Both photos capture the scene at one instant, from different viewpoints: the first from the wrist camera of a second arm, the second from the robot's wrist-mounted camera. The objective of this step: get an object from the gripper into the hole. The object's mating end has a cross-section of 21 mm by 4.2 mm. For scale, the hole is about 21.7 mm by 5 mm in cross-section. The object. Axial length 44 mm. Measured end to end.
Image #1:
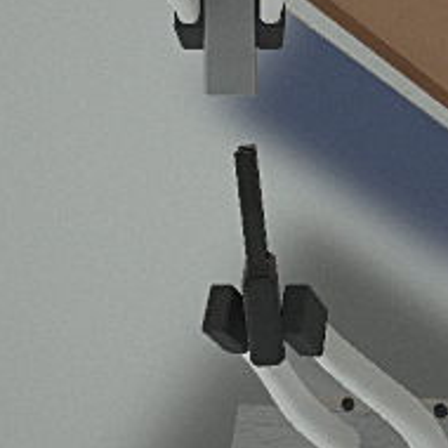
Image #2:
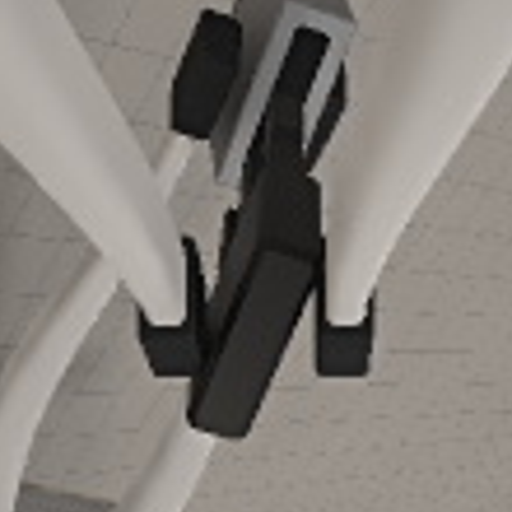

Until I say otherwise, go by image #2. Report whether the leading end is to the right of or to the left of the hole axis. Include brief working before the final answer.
Leading end at (262, 163), hole at (284, 106)
Gap along the axis ≈ 11.7 mm
Pushed straight in, it lands at (253, 125)
Its miss has a component of 34.3 px to the left
Scale that way ≈ 7.46 px/mm
Offset = 34.3 / 7.46 = 4.6 mm
Final answer: left
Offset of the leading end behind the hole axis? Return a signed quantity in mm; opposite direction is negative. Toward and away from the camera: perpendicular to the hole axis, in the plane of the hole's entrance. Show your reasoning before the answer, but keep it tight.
Image #2: leading end at (262, 163), hole at (284, 106)
Image #1: leading end at (245, 148), hole at (232, 93)
Let g be the gap along the axis, d the offset away from image #2's camera, and s the offset to the right in image #2
s ≈ -4.6 mm
In image #2 it looks 6.0 mm out along the axis: 0.4 g + 0.92 d + 0.03 s = 6.0
In image #1 it looks 11.9 mm out along the axis: 1.0 g + 0.04 d - 0.03 s = 11.9
Solving: g = 11.7 mm, d = 1.6 mm
Final answer: 1.6
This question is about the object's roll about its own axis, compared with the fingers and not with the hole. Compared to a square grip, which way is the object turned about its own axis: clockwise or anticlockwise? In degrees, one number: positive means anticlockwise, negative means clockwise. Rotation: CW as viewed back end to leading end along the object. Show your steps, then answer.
Across its leading end, its midline runs from (246, 157) to (277, 169)
Square in the fingers, that would run from (245, 163) to (278, 163)
So it's rolled about 22° clockwise
Final answer: -22
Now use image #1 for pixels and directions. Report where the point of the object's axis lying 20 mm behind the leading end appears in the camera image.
(256, 238)
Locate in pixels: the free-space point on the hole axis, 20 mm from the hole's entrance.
(232, 182)
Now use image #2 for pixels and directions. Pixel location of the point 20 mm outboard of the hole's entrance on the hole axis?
(302, 172)
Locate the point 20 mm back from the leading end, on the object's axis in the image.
(257, 238)
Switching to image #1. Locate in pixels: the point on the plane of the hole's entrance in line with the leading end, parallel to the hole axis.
(245, 94)
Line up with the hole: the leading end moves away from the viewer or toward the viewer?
away
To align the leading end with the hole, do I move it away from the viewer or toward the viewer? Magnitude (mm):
3.9 mm away
